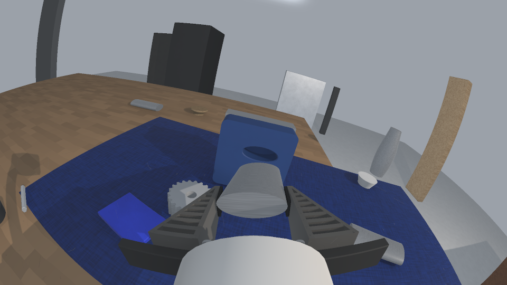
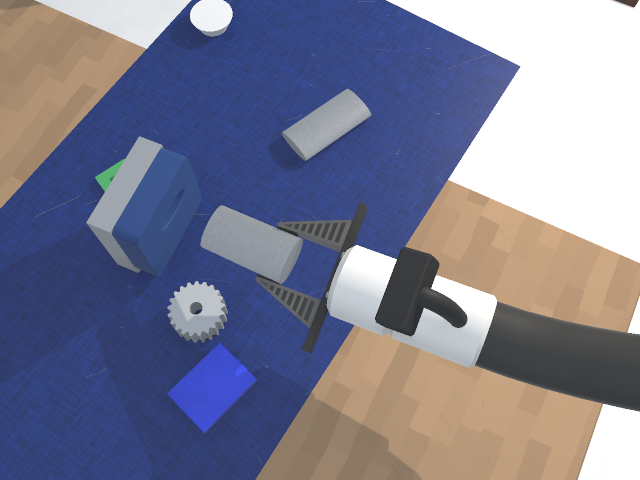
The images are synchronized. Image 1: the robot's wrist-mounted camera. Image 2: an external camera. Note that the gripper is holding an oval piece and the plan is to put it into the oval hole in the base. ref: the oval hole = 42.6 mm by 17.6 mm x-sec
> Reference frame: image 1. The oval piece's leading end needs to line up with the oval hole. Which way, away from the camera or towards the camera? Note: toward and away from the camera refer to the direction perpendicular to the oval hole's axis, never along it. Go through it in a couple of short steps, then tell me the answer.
Image 1: tip at [259, 170], oval hole at [260, 154]
Image 2: tip at [212, 226], oval hole at [173, 208]
Let g be the gap along the axis, d the offset away from image 1's camera, and s the offset to the right in image 1
s ≈ -1.7 mm
In image 1 it looks 16.0 mm out along the axis: 0.45 g + 0.89 d + 0.01 s = 16.0
In image 2 it looks 36.7 mm out along the axis: 0.94 g + 0.35 d + 0.02 s = 36.7
Solving: g = 39.9 mm, d = -2.2 mm
Answer: Away

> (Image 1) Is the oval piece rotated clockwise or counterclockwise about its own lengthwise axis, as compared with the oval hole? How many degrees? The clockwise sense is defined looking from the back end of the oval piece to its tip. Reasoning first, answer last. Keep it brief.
Across its tip, its midline runs from [239, 169] to [279, 171]
Matched to the oval hole, that would run from [239, 165] to [278, 175]
So it's rolled about 13° counterclockwise
Answer: 13° counterclockwise

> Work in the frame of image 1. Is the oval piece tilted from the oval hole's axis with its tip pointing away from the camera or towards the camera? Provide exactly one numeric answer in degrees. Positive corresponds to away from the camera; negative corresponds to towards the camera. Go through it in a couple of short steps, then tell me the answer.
If it were straight, the oval piece would be seen about 31° from end-on
It's seen about 14° from end-on
Its back end leans 31 - 14 = 17° towards the camera, so its tip points away from the camera
Answer: 17

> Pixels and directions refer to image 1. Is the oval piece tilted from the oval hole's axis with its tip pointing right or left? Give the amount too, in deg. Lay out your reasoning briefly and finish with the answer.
Tip at [259, 170]
50 mm back along its center line: [255, 186]
If it were straight, that would be at [259, 203]
The difference has a component of 3.3 px left
At about 1.31 px/mm, that's 3.3 / 1.31 = 2.5 mm
Its back end leans asin(2.5 / 50) = 3° that way, so its tip points right
Answer: 3° right
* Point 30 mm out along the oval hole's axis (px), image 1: [260, 167]
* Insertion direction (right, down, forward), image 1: [0.02, -0.39, 0.92]
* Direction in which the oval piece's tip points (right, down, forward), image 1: [0.08, -0.09, 0.99]
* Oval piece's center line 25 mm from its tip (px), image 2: [233, 235]
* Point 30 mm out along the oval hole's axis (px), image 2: [203, 220]
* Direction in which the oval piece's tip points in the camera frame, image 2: [-0.82, -0.34, 0.46]
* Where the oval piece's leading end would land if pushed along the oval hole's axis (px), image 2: [172, 210]
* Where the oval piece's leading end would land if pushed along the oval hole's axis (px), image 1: [258, 152]

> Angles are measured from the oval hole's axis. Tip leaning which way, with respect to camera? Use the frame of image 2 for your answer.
Away from the camera.

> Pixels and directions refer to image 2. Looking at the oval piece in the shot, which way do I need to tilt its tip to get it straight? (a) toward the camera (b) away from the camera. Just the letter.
a

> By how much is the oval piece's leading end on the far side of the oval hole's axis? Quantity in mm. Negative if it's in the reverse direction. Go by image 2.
-2.3
